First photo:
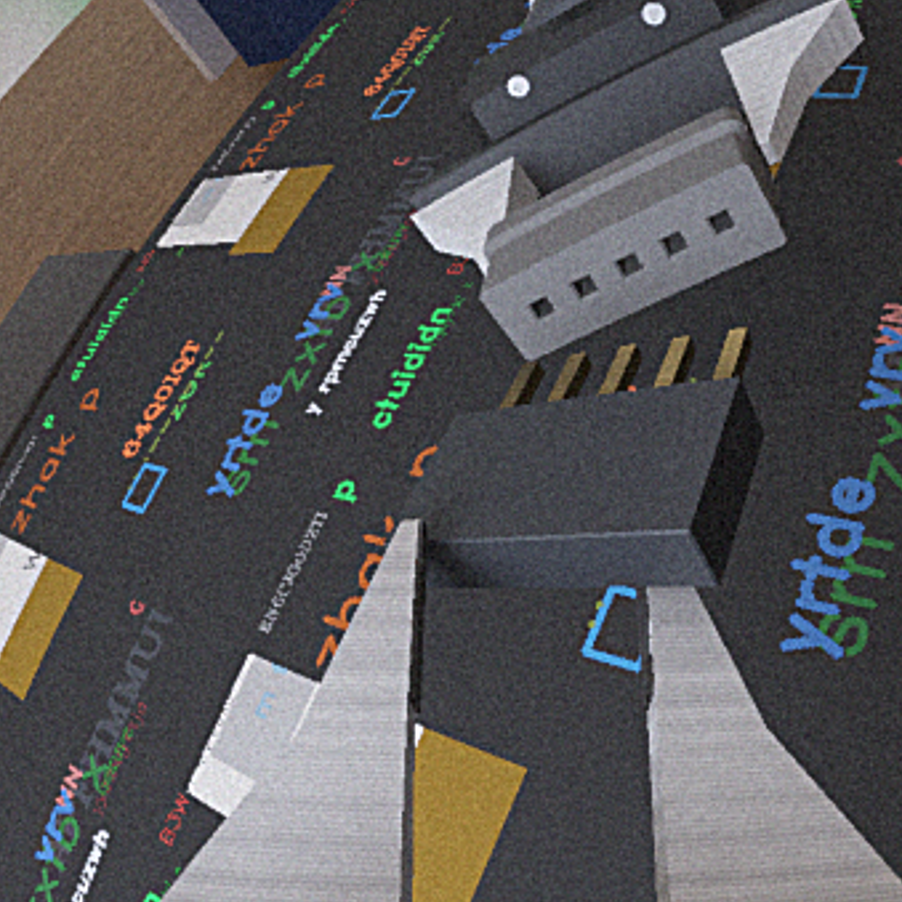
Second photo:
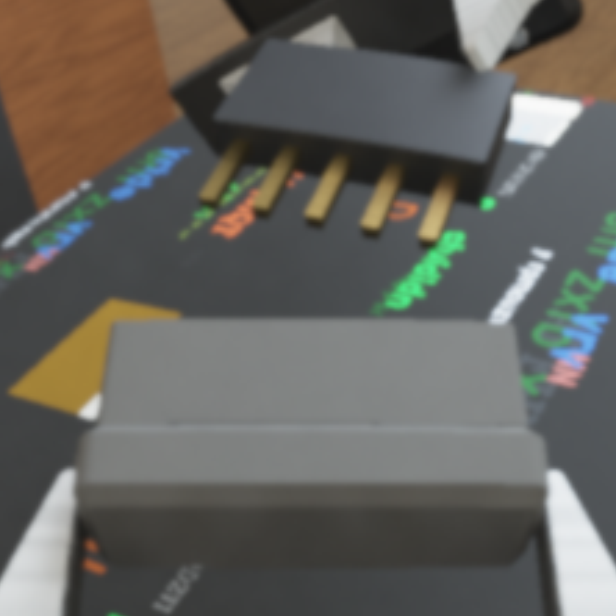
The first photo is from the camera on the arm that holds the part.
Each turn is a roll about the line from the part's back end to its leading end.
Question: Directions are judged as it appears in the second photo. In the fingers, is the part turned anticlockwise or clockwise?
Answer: Clockwise
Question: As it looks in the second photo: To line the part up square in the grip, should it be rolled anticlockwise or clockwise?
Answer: Anticlockwise
